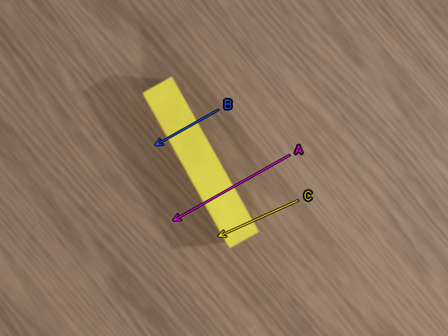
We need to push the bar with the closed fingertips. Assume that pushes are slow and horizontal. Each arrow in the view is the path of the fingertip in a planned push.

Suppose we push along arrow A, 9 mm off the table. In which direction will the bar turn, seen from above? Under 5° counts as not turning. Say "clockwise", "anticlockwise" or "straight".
clockwise
